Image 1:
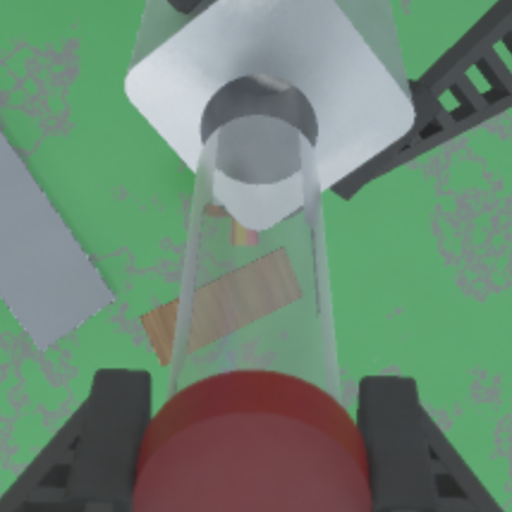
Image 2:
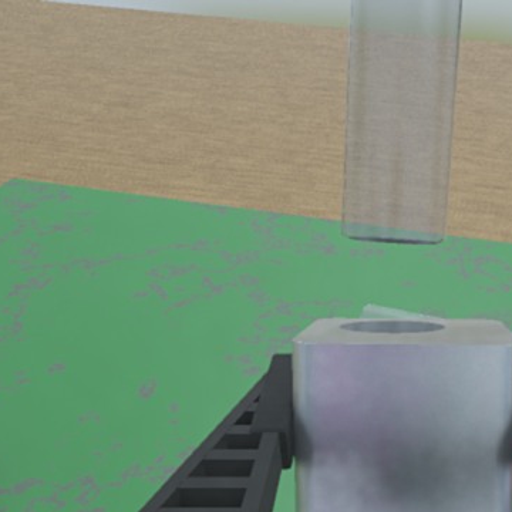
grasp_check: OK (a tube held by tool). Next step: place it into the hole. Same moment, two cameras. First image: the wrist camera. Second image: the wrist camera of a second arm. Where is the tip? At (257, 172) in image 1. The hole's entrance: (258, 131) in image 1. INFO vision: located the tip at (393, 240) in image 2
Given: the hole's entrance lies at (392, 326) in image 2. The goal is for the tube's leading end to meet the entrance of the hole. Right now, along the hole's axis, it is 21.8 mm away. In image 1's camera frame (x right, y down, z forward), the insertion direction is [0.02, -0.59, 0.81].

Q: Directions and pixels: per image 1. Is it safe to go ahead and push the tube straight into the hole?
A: Not yet. Tilt the tube's rear end 4 degrees away from the camera, pivoting on its tip. Then slide it straight in.

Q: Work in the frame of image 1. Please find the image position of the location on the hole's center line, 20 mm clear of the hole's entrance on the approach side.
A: (257, 169)

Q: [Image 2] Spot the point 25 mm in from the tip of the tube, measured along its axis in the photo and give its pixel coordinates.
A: (398, 137)

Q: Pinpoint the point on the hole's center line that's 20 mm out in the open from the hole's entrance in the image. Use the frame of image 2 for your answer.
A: (392, 247)

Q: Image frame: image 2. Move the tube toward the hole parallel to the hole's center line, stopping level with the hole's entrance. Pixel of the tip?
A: (392, 326)

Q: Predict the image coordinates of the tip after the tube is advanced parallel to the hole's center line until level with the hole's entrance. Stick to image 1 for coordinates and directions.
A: (259, 130)

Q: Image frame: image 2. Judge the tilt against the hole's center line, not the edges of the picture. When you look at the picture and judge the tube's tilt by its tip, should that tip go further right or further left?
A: The tip should go further right.
